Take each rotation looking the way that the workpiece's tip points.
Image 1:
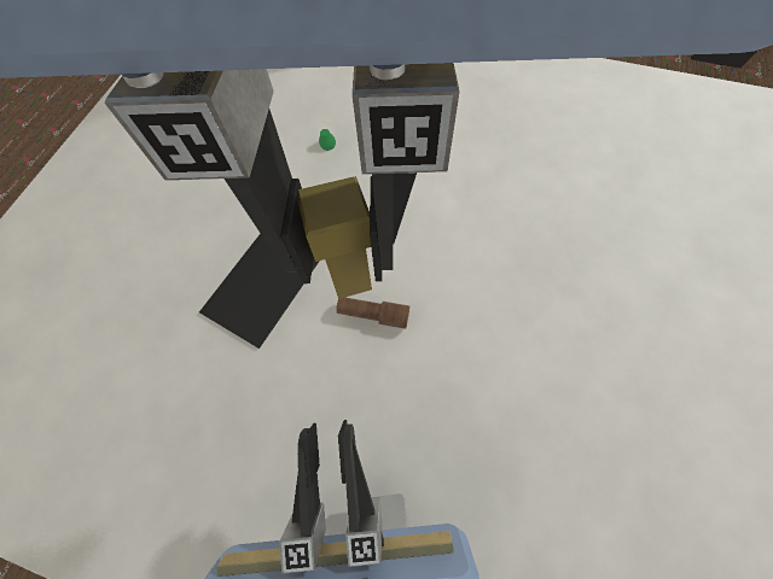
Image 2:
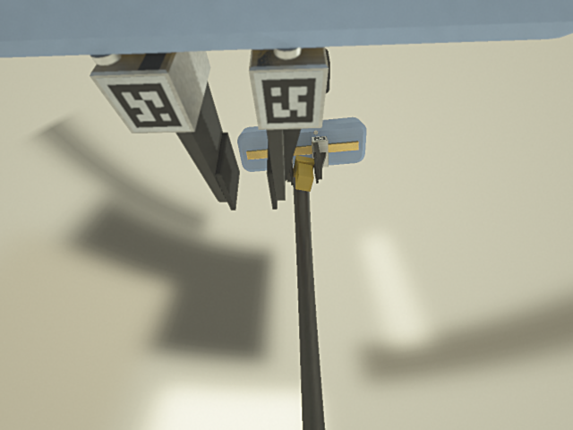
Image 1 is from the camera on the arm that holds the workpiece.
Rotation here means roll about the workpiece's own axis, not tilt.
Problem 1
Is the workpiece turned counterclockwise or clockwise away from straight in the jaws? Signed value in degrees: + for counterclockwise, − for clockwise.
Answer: 16.5
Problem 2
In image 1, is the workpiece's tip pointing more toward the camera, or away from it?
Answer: away
